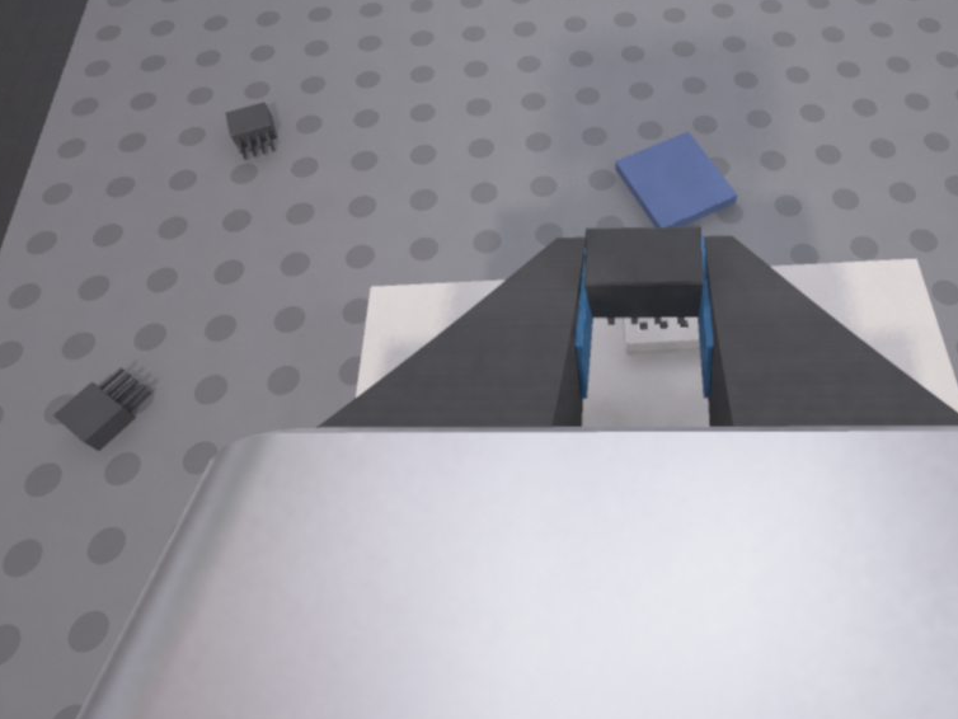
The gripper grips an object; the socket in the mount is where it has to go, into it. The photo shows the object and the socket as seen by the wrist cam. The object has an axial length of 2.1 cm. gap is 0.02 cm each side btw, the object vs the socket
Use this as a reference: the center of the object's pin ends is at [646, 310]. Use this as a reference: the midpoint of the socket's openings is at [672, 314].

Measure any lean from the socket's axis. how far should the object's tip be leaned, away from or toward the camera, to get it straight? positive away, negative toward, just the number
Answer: -10°
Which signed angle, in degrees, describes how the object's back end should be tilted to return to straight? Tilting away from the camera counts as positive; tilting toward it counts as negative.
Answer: +10°
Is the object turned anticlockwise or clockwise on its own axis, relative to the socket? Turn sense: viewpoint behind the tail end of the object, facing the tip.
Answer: Clockwise
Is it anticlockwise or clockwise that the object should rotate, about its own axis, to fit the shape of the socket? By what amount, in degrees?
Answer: Anticlockwise, 4°
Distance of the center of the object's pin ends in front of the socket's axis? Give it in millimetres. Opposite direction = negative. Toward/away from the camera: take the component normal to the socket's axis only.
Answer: 7.4
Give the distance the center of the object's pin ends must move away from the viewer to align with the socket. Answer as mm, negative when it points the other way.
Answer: 7.4
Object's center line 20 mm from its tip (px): [643, 259]
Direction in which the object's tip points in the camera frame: [0.03, 0.38, 0.92]
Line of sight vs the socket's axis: 29°
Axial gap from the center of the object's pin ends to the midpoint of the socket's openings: 13.8 mm
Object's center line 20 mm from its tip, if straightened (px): [650, 235]
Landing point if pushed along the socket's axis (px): [643, 350]
